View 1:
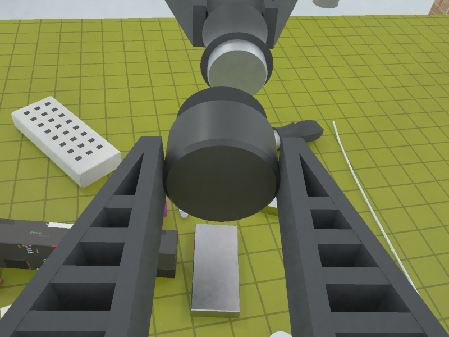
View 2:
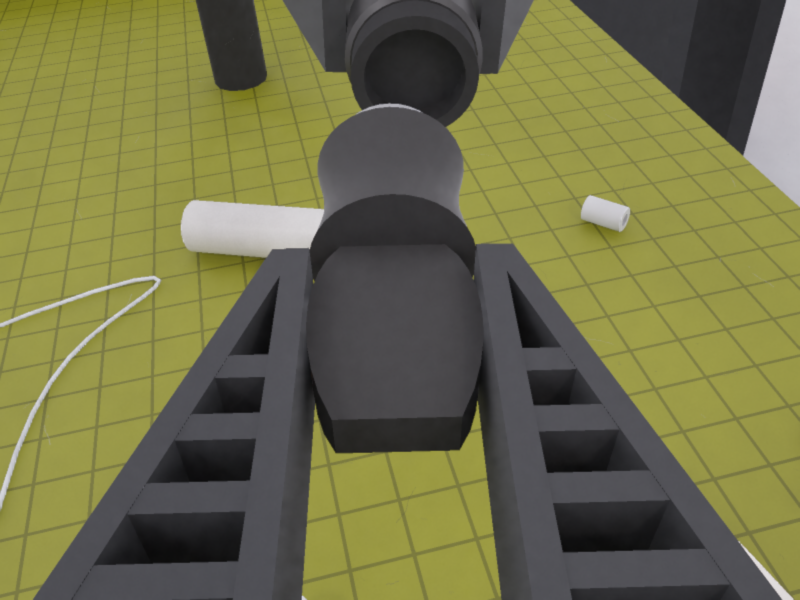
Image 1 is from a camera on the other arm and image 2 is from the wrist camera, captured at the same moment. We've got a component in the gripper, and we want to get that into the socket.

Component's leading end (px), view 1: [237, 76]
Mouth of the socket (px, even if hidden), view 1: [221, 125]
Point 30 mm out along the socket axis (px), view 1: [222, 69]
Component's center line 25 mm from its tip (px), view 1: [235, 40]
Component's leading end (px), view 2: [390, 152]
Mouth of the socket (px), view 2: [414, 79]
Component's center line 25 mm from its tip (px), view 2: [392, 243]
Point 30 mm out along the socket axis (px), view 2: [419, 162]
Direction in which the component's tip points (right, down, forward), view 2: [-0.02, -0.69, 0.72]
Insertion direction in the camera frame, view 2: [-0.01, -0.69, 0.73]
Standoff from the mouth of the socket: 26.3 mm
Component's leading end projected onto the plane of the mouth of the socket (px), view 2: [389, 80]
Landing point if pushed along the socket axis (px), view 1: [239, 126]

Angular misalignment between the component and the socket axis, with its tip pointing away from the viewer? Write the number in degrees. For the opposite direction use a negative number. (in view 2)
0

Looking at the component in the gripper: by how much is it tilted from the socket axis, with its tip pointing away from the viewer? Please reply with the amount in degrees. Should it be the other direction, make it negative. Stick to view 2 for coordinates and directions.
0

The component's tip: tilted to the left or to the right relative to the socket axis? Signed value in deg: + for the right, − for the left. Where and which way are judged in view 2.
-1

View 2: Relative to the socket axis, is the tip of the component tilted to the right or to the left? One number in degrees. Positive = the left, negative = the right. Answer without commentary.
+1
